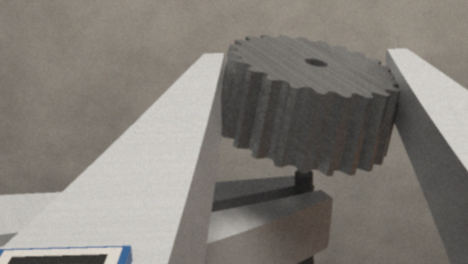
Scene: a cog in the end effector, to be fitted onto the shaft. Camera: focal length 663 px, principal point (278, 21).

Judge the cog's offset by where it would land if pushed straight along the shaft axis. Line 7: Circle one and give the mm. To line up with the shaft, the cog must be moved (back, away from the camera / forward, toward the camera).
Back, away from the camera, 14.6 mm

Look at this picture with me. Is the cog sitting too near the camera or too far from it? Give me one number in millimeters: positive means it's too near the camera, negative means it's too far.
+14.6 mm

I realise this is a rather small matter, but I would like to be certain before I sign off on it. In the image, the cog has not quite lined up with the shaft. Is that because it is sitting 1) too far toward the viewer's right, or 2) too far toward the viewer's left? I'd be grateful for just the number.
2

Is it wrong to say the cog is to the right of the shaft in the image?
Yes

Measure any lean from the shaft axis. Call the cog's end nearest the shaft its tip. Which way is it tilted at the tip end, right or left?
left
